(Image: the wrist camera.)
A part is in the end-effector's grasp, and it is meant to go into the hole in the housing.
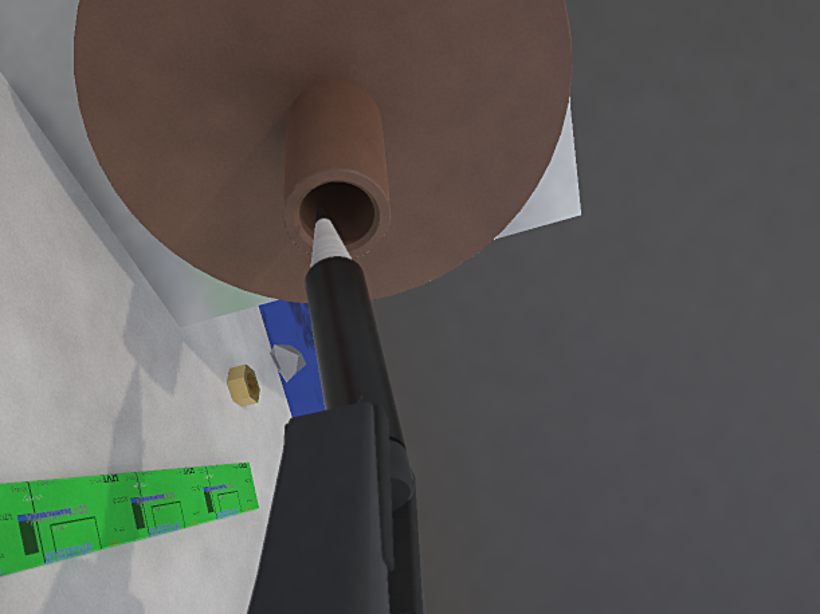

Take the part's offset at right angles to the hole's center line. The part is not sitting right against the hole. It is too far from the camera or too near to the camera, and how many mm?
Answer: Too near to the camera, by 3.5 mm.
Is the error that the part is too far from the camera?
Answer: No
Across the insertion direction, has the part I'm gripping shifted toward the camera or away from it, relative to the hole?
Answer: It has shifted toward the camera.
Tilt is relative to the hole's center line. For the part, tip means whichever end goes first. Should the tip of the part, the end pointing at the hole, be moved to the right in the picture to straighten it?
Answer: Yes
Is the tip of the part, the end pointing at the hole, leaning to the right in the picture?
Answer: No
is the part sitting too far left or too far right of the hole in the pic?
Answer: too far left
